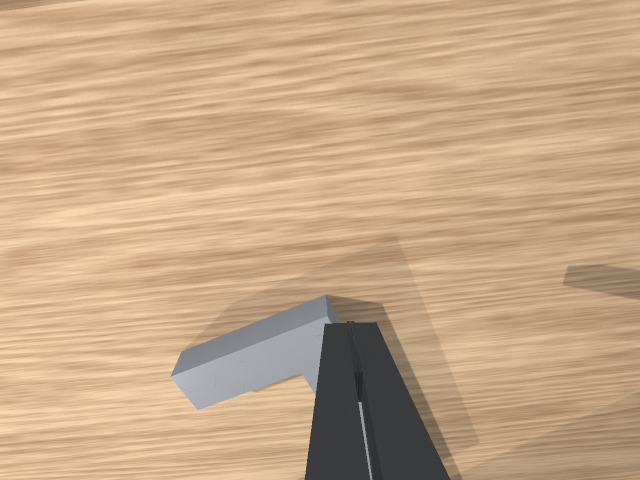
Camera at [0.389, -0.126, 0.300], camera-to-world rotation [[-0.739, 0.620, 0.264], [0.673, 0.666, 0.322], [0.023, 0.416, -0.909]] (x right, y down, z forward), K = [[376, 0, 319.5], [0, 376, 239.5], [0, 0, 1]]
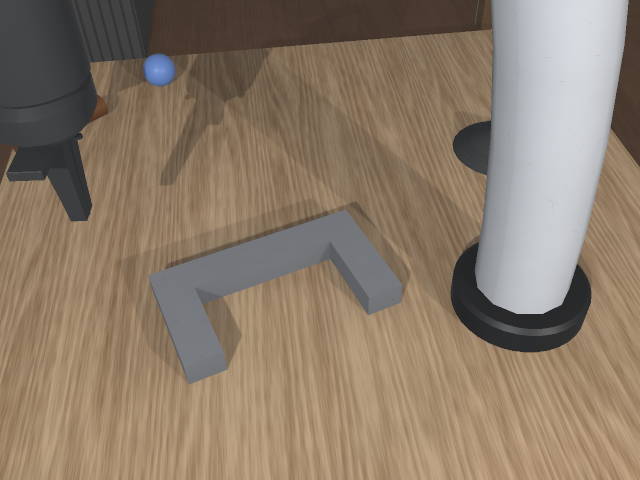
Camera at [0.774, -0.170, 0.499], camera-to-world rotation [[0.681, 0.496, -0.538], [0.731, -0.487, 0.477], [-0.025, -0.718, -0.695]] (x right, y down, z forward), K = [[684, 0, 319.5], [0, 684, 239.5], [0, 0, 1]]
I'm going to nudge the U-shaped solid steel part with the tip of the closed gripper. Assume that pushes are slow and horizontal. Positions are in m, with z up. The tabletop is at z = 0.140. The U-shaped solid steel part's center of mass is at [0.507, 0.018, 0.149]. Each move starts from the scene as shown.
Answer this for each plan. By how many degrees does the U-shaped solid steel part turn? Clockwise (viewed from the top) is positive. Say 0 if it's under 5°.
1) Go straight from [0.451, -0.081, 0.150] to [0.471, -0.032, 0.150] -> 0
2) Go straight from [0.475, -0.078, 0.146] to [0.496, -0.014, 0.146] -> 0
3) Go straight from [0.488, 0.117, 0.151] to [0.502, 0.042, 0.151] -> 16
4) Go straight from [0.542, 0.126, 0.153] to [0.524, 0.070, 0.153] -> 0
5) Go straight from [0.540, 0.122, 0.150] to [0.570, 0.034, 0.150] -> 27
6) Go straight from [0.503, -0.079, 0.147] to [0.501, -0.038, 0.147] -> 0
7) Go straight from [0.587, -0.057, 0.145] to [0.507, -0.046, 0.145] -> 20
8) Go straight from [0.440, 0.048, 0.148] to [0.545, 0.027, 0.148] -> 39
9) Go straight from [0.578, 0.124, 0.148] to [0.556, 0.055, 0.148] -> 9
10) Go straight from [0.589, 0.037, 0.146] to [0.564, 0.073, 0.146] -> -16
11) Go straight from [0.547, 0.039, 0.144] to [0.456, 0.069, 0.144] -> -36
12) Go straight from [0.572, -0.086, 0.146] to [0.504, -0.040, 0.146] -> 22
